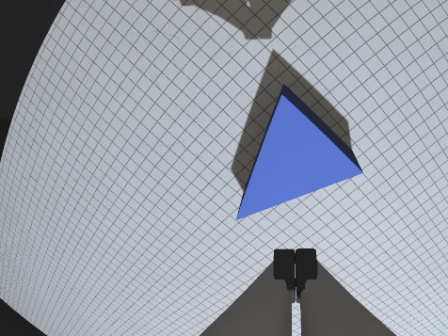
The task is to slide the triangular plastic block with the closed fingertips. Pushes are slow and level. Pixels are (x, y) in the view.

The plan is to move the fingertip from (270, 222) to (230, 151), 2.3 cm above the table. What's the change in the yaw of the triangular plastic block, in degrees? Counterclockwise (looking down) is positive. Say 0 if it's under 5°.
-50
